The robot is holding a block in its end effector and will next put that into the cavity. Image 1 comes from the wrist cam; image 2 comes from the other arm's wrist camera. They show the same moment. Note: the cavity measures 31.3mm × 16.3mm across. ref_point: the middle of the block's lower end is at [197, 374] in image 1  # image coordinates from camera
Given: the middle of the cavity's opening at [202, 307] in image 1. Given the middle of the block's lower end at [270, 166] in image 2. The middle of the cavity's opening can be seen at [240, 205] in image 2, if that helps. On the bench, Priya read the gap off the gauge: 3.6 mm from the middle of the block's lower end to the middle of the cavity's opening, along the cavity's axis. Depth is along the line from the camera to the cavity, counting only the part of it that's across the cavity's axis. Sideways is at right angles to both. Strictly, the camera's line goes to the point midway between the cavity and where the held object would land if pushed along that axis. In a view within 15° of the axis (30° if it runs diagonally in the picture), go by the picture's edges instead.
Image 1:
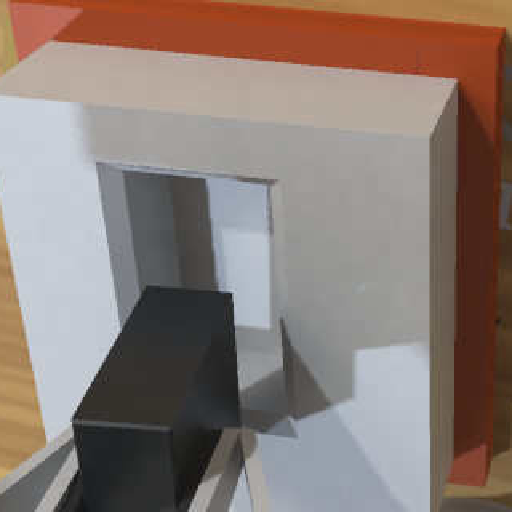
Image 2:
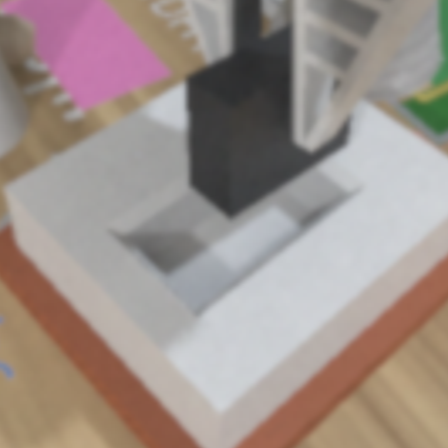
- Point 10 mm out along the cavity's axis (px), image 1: [163, 364]
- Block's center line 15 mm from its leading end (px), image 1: [152, 476]
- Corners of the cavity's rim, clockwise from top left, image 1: [114, 178], [263, 193], [281, 424], [147, 407]
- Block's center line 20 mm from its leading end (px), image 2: [275, 56]
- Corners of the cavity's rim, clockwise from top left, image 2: [122, 227], [274, 126], [350, 184], [198, 300]
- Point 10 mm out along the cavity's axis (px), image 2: [243, 159]
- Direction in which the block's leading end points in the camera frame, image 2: [0.01, 0.77, 0.64]
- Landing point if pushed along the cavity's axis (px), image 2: [268, 182]
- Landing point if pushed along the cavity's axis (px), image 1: [210, 354]
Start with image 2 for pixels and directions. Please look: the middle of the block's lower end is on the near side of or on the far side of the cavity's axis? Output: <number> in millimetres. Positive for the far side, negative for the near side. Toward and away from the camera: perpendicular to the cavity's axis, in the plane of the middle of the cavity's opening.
5.2
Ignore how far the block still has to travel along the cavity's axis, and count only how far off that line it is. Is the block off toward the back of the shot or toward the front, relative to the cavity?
Toward the back
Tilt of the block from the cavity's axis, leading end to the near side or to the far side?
Near side
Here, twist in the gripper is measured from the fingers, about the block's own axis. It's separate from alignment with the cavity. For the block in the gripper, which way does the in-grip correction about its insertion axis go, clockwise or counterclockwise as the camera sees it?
counterclockwise
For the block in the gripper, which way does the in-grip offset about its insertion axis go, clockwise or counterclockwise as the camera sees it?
clockwise
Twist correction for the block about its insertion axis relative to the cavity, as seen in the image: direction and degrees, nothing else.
counterclockwise 2°
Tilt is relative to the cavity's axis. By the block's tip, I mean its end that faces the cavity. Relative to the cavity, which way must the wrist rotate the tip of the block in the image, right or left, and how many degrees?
Left, 3 degrees
